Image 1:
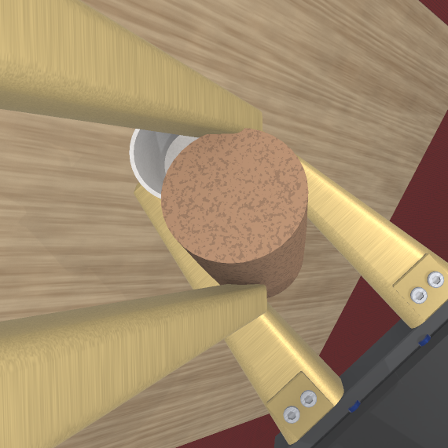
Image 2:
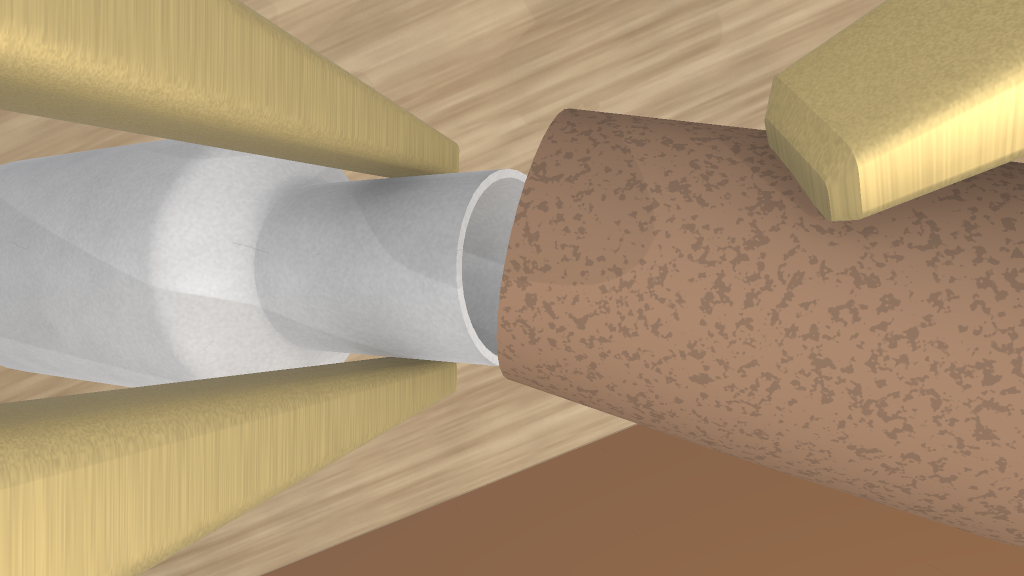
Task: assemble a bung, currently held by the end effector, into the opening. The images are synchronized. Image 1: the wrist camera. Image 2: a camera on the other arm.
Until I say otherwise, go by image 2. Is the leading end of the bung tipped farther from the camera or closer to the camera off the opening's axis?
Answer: Closer
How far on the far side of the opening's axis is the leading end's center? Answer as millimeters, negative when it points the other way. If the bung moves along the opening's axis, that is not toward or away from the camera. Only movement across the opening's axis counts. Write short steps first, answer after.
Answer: Image 2: leading end at (543, 246), opening at (513, 268)
Image 1: leading end at (256, 253), opening at (179, 152)
Let g be the gap along the axis, d the offset away from image 2's camera, and s the offset downward in image 2
s ≈ -2.7 mm
In image 2 it looks 2.9 mm out along the axis: 0.86 g + 0.52 d + 0.01 s = 2.9
In image 1 it looks -31.7 mm out along the axis: 0.23 g + 0.93 d - 0.28 s = -31.7
Solving: g = 28.8 mm, d = -42.0 mm
So: -42.0
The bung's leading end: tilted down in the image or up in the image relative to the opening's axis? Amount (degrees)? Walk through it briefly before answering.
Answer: Leading end at (543, 246)
30 mm back along its center line: (868, 319)
If it were straight, that would be at (886, 242)
The difference has a component of 80.6 px down in the image
At about 12.12 px/mm, that's 80.6 / 12.12 = 6.7 mm
Its rear end leans asin(6.7 / 30) = 13° that way, so its leading end points up in the image
So: Up, 13°
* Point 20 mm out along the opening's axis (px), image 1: (165, 145)
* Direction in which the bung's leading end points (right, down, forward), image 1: [0.01, 0.35, 0.94]
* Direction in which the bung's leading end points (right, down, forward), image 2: [-0.94, -0.23, 0.24]
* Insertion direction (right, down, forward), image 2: [-0.86, -0.02, 0.52]
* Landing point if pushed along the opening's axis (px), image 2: (331, 249)
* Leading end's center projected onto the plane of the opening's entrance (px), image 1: (262, 248)
